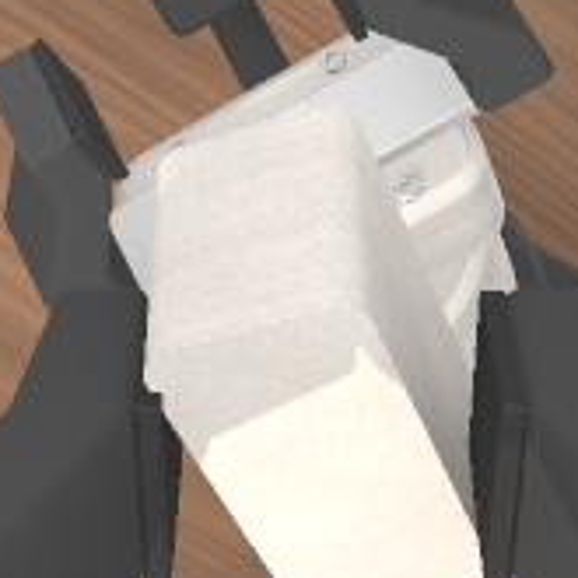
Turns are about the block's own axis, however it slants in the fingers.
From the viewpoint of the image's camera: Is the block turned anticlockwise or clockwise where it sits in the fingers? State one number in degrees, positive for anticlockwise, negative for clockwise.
+20.8
